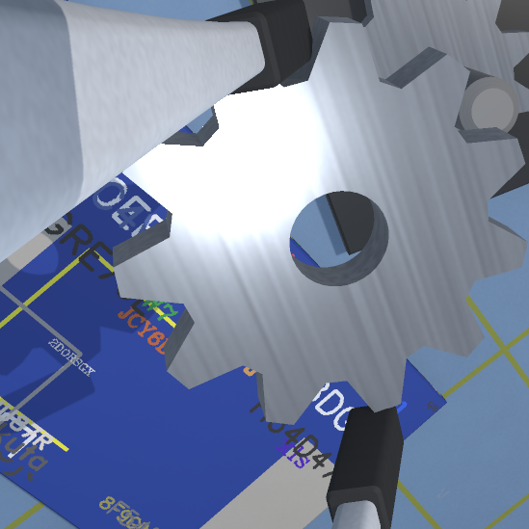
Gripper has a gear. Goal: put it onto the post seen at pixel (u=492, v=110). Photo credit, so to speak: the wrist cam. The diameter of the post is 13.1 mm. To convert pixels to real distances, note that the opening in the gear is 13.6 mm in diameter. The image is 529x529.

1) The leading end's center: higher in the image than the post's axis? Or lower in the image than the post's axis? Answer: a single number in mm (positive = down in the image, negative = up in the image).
6.4
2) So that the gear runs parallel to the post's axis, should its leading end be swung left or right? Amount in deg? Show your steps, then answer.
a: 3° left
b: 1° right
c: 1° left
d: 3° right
Leading end at (327, 222)
10 mm back along its center line: (345, 246)
If it were straight, that would be at (341, 243)
The difference has a component of 3.8 px right
At about 7.61 px/mm, that's 3.8 / 7.61 = 0.5 mm
Its tail end leans asin(0.5 / 10) = 3° that way, so its leading end points left
=> d
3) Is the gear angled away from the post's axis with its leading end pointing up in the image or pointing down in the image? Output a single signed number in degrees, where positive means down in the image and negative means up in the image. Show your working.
Leading end at (327, 222)
10 mm back along its center line: (345, 246)
If it were straight, that would be at (341, 243)
The difference has a component of 3.4 px down in the image
At about 7.26 px/mm, that's 3.4 / 7.26 = 0.5 mm
Its tail end leans asin(0.5 / 10) = 3° that way, so its leading end points up in the image
=> -3
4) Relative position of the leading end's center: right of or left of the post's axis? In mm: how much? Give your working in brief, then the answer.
Leading end at (327, 222), post at (492, 110)
Gap along the axis ≈ 45.8 mm
Pushed straight on, it lands at (285, 156)
Its miss has a component of 208.9 px left
Scale that way ≈ 4.98 px/mm
Offset = 208.9 / 4.98 = 41.9 mm
=> left, 41.9 mm
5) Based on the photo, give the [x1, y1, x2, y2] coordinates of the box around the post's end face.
[471, 88, 513, 132]
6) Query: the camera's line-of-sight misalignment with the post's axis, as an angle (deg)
23°
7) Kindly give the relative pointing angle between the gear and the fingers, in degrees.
23°
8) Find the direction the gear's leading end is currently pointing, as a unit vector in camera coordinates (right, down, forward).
[-0.37, -0.34, 0.86]
